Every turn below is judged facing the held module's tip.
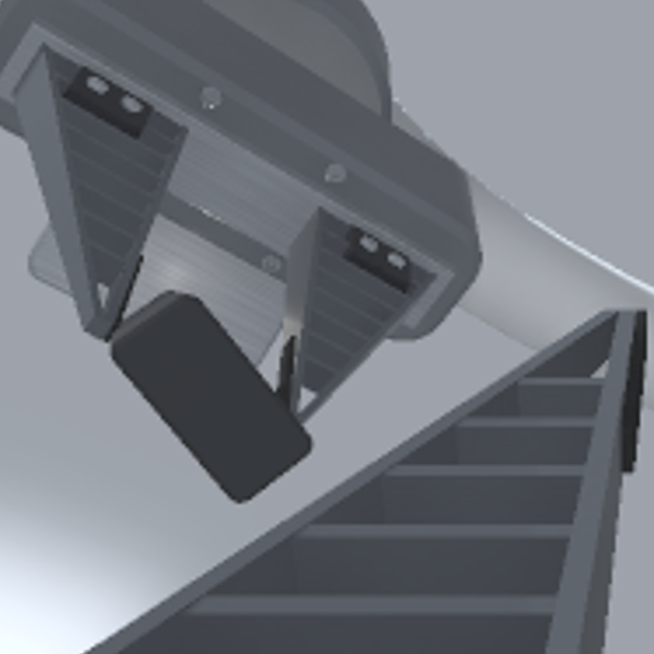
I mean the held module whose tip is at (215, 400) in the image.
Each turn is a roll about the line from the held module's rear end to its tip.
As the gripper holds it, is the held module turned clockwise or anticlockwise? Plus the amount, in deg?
24° clockwise
